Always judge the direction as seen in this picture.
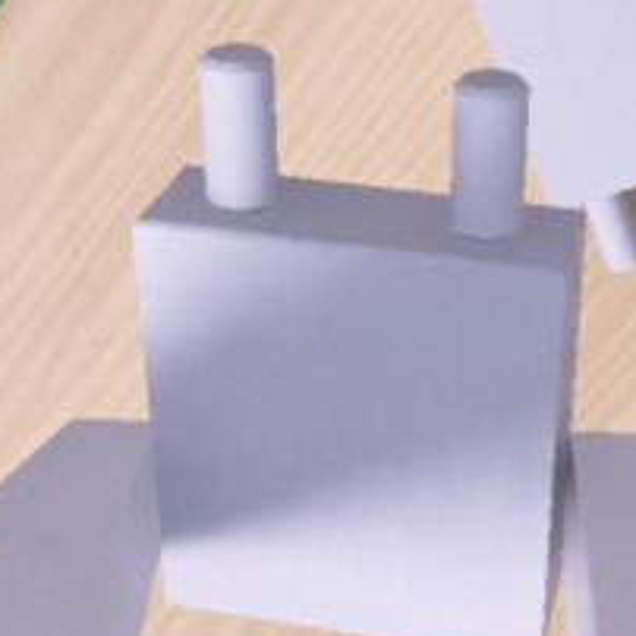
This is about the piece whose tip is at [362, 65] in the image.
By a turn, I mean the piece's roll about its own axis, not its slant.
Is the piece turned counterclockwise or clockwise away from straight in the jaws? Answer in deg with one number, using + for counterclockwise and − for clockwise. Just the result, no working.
-12
